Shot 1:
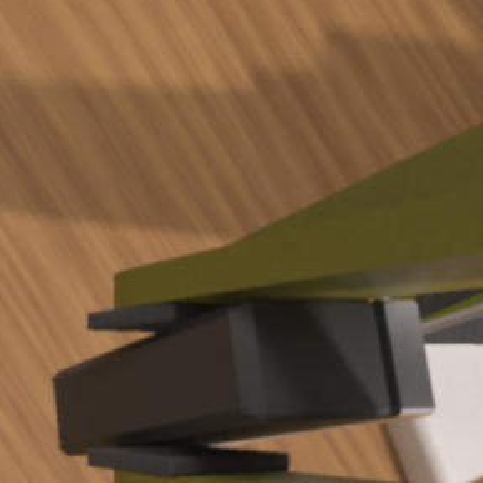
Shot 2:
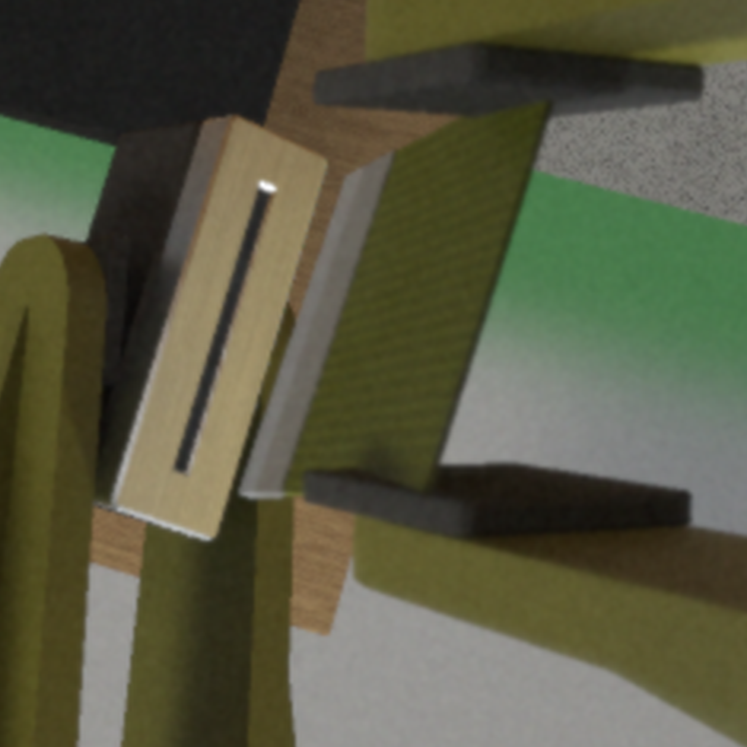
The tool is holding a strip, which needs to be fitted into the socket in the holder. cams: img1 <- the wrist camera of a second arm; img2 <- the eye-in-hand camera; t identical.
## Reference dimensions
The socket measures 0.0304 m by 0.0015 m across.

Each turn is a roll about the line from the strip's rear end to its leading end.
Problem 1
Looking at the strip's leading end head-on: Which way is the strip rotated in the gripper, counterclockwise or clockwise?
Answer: Counterclockwise
